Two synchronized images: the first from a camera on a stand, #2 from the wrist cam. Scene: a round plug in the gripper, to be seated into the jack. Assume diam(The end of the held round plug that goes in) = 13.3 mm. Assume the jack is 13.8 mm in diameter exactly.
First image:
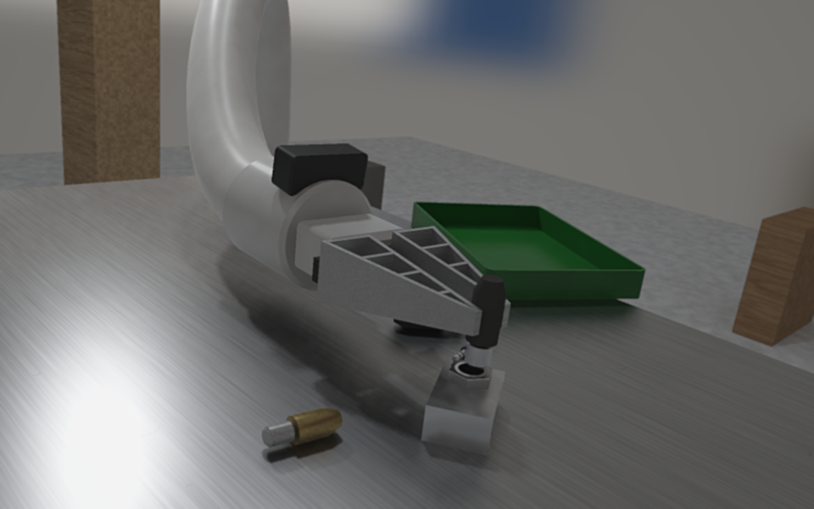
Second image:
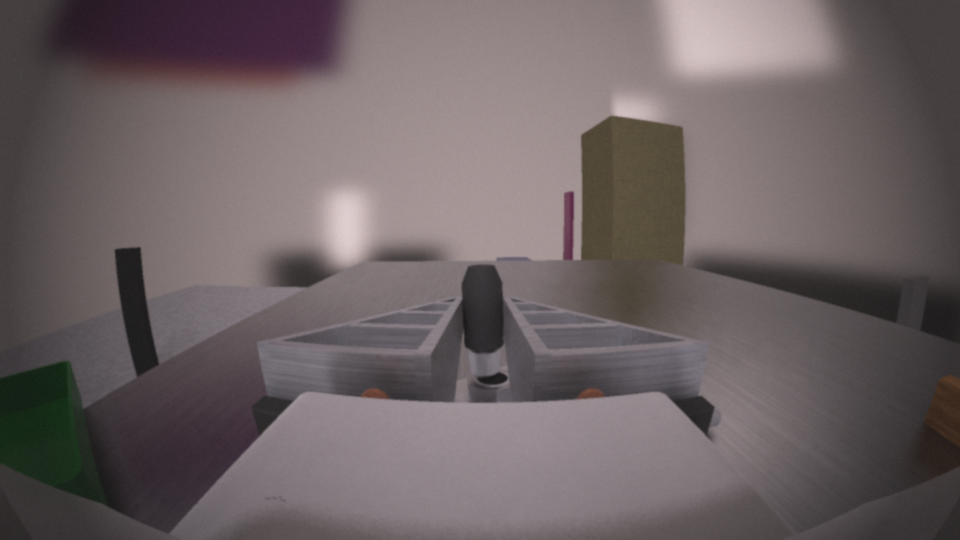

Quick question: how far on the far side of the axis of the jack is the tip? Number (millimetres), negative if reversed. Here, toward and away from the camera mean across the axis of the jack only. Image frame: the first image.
+2.1
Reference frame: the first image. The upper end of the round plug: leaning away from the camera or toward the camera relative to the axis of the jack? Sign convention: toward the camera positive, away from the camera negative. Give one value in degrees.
-1
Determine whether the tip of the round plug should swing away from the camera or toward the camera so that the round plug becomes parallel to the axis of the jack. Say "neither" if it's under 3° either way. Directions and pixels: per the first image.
neither
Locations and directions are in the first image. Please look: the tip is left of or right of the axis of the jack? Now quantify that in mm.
2.6 mm right
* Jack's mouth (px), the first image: (471, 369)
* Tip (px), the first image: (476, 364)
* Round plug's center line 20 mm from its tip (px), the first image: (483, 329)
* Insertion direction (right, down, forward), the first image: [-0.11, 0.94, 0.31]
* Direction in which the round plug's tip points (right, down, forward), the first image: [-0.14, 0.95, 0.29]
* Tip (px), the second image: (485, 373)
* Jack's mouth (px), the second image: (492, 378)
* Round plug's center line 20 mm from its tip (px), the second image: (483, 331)
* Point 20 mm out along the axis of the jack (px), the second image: (492, 335)
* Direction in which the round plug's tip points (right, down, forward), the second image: [0.03, 0.99, 0.12]
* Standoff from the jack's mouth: 2.0 mm
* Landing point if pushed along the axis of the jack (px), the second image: (485, 377)
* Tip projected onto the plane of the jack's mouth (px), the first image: (476, 368)
